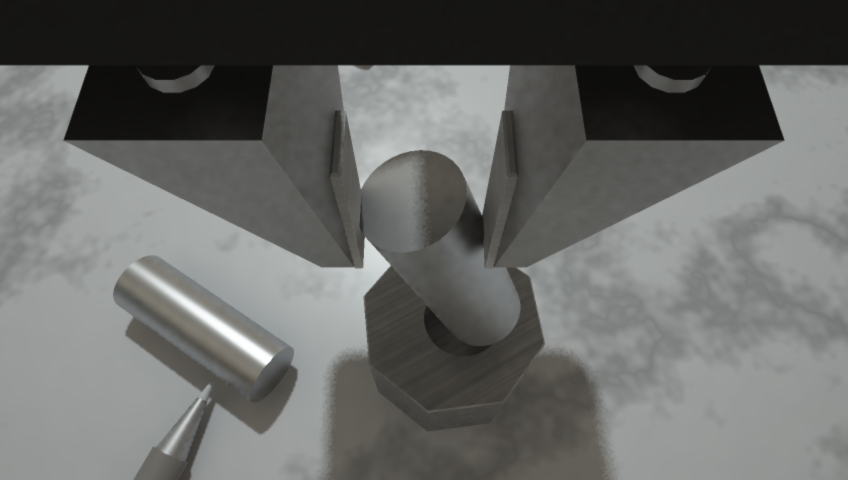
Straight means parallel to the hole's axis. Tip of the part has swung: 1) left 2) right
2

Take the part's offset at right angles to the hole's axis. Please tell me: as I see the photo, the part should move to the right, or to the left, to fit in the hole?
To the left

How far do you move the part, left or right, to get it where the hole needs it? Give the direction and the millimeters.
4 mm left

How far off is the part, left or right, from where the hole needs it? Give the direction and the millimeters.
4 mm right
